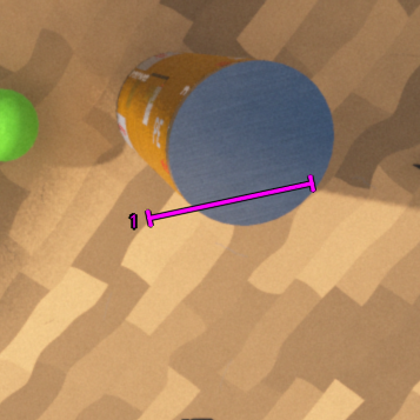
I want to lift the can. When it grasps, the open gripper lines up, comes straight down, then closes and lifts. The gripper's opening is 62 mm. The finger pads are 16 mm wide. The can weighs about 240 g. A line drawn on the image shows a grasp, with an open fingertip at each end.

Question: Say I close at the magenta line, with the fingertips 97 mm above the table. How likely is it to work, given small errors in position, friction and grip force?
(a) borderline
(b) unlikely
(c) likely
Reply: b
